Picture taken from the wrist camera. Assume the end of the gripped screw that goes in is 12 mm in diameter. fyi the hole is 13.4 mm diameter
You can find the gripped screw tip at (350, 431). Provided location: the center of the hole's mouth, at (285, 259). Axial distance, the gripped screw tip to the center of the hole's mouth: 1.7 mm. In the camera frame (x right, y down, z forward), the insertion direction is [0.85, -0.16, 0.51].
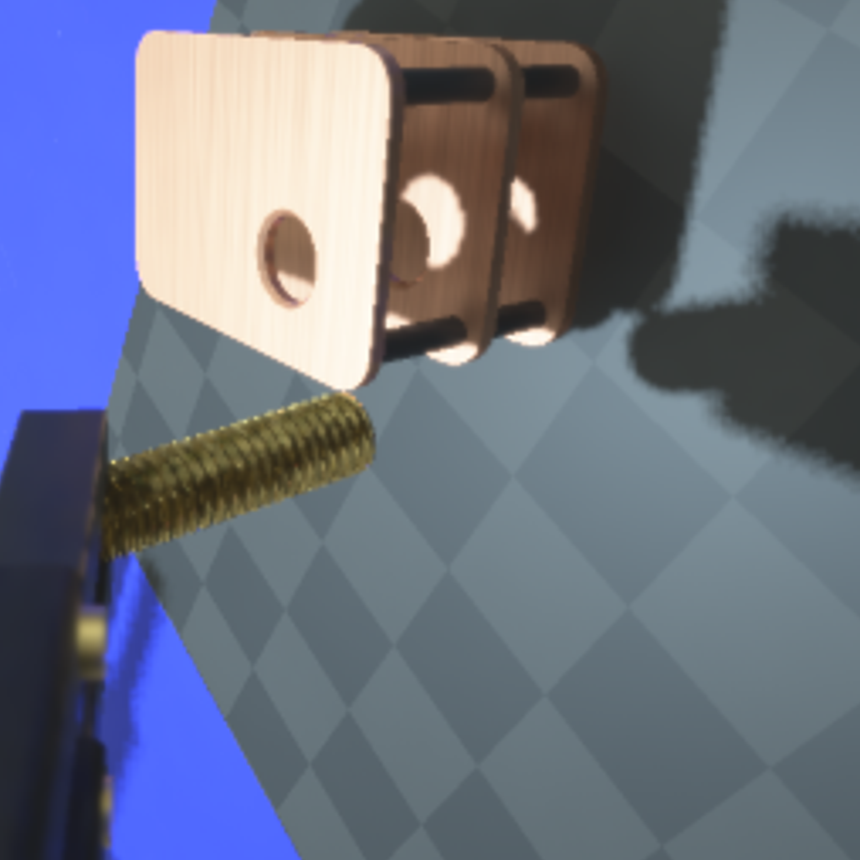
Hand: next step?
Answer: Swing the gripped screw's tail end 3 degrees toward the top of the picture, pivoting on its tip. Shift the gripped screw 26.4 mm toward the top of the picture and 9.2 mm further from the camera. Then push it straight in.
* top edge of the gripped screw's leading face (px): (340, 391)
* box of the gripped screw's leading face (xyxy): [324, 391, 377, 470]
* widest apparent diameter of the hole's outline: 89 px
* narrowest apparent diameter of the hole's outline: 52 px
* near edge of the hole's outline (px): (311, 250)
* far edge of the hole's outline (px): (260, 267)
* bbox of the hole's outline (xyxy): [259, 214, 313, 303]
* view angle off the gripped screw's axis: 54 degrees
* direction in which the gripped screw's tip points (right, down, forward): [0.85, -0.22, 0.49]
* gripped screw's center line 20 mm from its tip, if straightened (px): (232, 462)
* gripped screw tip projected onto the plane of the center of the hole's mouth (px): (359, 429)
